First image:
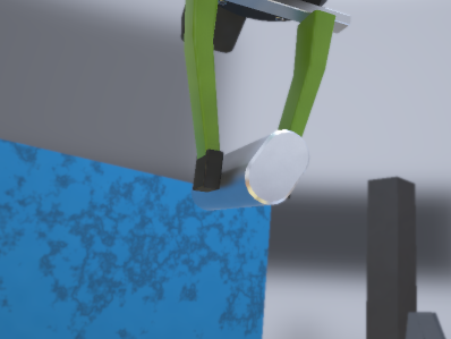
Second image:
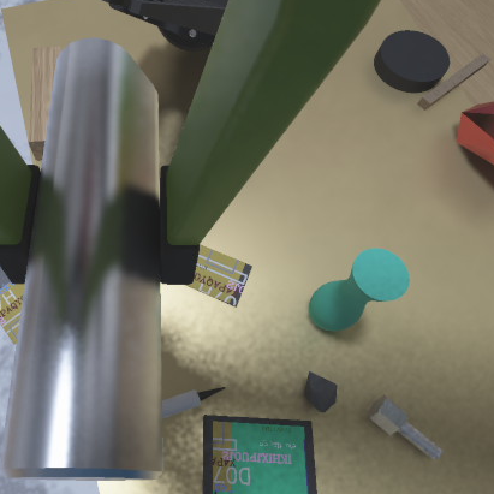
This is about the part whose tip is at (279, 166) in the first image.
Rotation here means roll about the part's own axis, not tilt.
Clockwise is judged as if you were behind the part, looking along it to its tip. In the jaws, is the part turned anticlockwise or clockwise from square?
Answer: Anticlockwise

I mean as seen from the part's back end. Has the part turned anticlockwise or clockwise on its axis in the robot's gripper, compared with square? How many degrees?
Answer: 31 deg anticlockwise

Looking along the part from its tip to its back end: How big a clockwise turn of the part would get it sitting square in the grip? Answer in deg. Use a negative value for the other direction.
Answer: -31
